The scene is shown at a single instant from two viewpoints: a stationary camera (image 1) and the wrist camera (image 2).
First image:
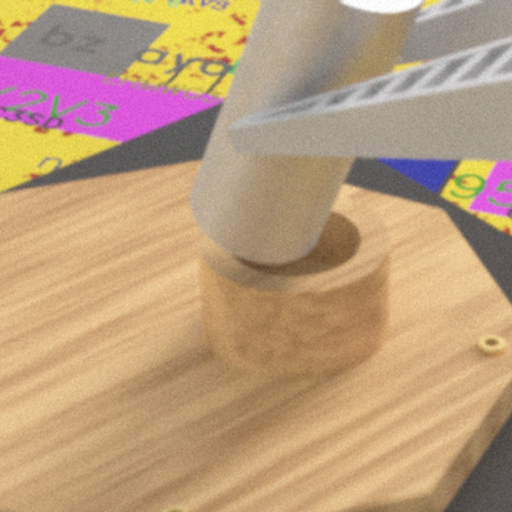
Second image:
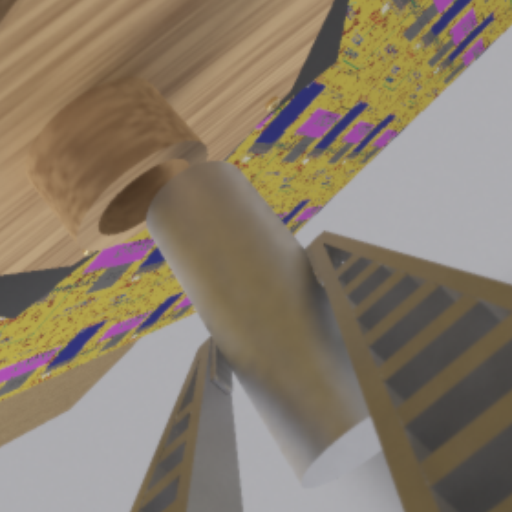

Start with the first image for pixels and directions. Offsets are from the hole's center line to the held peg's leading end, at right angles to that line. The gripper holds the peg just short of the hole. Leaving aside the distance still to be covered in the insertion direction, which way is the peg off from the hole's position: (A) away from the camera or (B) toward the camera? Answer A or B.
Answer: B

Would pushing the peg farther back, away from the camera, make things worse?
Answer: No

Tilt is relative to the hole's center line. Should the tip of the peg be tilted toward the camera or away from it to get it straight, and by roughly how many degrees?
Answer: Toward the camera, 13°

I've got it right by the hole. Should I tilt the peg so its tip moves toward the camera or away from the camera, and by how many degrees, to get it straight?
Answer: Tip toward the camera, 13°

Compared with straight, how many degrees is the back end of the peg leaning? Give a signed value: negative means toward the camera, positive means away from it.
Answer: -13°

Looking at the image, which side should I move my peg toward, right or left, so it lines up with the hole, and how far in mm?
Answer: Right, 6.1 mm

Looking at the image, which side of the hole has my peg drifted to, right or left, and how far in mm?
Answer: Left, 6.1 mm

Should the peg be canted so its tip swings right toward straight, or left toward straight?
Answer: Right

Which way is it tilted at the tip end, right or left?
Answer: left
